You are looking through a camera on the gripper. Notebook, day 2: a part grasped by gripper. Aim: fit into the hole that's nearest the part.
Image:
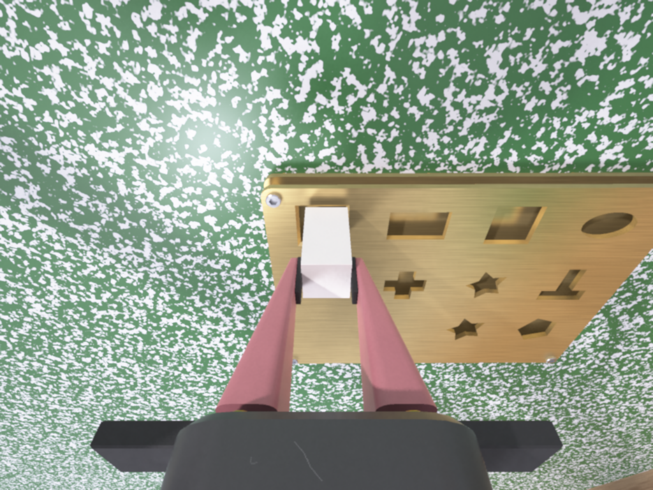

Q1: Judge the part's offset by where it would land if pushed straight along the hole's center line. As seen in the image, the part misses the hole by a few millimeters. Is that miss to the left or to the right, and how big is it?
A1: To the right, 1.9 mm
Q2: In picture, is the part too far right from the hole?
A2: Yes
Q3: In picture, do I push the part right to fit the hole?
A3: No
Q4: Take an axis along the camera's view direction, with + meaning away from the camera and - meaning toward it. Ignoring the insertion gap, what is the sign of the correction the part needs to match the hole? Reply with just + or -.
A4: +
